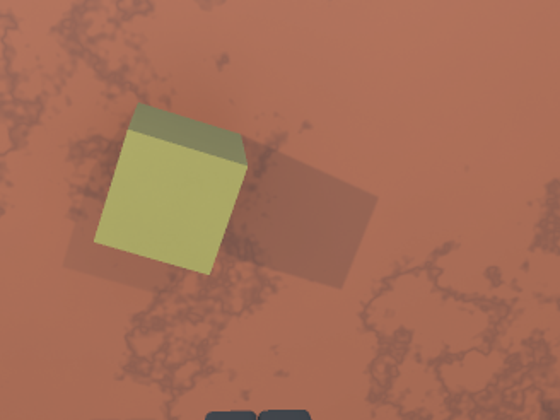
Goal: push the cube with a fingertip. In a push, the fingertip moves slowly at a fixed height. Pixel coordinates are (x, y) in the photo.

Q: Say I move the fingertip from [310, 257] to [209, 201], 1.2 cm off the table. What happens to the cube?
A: It slides along with almost no turn.
